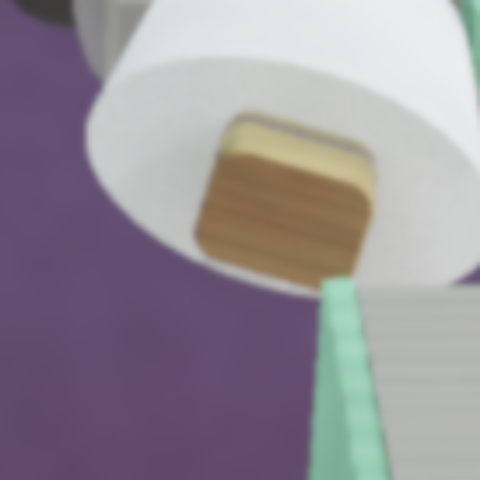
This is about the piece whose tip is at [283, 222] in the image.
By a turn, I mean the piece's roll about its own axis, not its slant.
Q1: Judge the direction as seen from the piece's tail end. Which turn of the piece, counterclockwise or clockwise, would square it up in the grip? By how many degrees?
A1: clockwise, 13°
